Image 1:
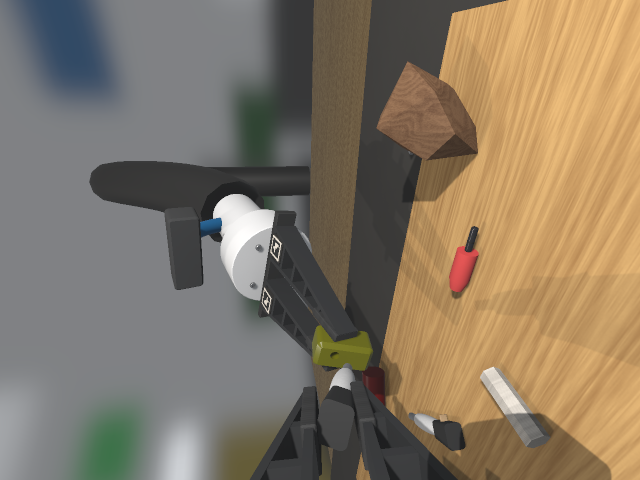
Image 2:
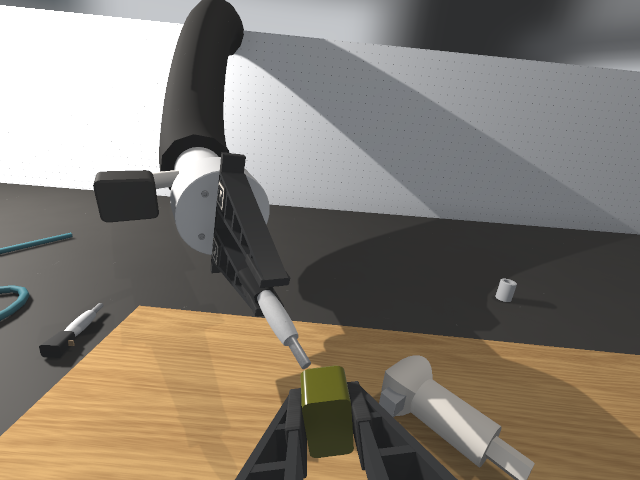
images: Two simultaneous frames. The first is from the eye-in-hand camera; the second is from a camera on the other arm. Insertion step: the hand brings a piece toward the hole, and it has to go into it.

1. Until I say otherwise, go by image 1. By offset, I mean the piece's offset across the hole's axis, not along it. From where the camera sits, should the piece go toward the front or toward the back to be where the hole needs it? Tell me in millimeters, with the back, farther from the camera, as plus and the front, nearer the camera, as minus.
+3 mm
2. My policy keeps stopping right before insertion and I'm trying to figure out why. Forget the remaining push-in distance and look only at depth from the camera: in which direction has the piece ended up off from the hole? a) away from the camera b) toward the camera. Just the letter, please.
b
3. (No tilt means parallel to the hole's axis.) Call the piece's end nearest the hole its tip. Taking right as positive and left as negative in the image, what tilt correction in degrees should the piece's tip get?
-8°
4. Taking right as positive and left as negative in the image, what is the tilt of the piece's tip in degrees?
8°
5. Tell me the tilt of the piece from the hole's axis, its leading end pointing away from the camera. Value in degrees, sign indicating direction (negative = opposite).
31
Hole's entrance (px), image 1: (334, 355)
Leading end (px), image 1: (347, 368)
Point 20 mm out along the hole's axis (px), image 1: (339, 385)
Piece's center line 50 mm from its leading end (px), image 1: (337, 409)
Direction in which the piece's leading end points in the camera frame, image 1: [0.18, 0.11, 0.98]
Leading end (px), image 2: (306, 365)
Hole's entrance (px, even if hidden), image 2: (318, 382)
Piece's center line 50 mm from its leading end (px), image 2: (258, 286)
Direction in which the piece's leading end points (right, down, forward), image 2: [0.52, 0.60, -0.61]
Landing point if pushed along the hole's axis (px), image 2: (308, 391)
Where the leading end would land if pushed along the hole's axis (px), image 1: (344, 350)
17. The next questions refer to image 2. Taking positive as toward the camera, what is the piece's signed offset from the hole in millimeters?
-4 mm
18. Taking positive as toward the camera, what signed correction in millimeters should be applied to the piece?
+4 mm
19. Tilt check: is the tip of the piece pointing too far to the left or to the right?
right
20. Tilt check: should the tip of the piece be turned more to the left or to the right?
left
